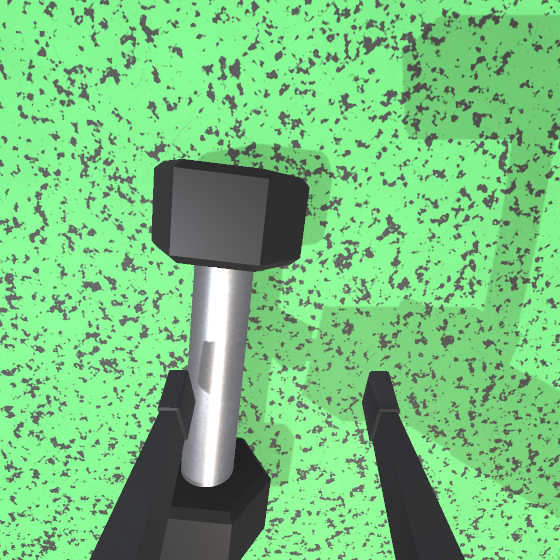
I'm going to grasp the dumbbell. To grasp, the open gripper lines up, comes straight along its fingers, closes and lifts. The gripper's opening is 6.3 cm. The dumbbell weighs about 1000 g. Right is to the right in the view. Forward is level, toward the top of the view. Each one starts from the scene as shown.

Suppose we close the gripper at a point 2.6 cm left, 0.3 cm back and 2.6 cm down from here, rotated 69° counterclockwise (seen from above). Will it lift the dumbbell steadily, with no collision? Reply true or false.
false

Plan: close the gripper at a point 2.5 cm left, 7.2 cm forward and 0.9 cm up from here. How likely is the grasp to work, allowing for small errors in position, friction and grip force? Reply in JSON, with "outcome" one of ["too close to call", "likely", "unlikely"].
{"outcome": "unlikely"}

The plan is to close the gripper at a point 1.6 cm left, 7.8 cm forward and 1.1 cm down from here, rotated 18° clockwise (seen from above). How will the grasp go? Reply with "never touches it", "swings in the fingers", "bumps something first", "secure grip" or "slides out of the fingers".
slides out of the fingers

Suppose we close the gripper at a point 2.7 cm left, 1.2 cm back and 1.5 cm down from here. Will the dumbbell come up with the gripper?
No

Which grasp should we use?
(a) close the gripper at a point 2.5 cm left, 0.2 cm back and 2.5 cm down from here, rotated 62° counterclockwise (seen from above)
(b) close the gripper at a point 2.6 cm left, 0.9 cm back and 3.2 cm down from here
(b)

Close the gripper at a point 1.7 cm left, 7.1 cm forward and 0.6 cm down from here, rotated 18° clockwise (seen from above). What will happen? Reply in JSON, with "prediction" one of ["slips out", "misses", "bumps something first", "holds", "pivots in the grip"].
{"prediction": "slips out"}

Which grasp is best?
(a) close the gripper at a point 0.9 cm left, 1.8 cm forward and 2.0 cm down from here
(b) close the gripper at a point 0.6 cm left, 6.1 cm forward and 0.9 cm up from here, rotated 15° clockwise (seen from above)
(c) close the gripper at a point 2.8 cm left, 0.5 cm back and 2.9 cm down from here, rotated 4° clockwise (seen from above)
(c)

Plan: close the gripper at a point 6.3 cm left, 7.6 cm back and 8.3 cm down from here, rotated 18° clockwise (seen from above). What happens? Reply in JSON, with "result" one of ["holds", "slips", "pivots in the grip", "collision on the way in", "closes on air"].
{"result": "collision on the way in"}
